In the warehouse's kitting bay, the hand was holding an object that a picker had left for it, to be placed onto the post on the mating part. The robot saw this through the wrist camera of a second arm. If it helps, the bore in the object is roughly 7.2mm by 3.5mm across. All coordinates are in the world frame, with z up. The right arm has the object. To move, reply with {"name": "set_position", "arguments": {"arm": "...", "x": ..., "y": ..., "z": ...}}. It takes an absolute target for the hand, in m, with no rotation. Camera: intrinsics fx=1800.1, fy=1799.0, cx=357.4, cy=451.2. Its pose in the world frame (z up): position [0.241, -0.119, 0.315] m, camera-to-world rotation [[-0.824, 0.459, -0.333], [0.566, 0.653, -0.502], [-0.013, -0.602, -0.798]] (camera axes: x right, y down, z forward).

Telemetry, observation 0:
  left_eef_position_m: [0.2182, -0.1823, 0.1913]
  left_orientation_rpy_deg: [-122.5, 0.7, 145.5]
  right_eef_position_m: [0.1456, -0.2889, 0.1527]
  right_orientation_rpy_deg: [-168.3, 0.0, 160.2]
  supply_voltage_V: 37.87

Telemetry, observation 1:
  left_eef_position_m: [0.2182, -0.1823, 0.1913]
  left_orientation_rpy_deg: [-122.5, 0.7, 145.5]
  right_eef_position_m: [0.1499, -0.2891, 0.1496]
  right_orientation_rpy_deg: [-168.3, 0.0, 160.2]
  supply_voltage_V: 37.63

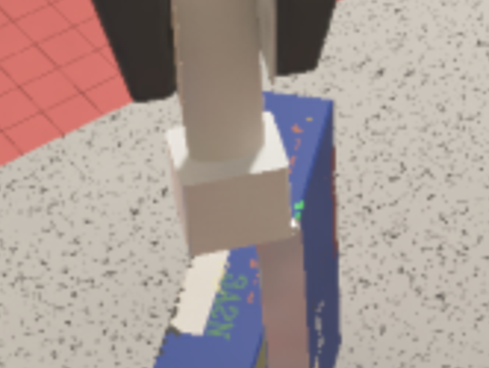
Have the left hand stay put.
{"name": "set_position", "arguments": {"arm": "left", "x": 0.2182, "y": -0.1823, "z": 0.1913}}
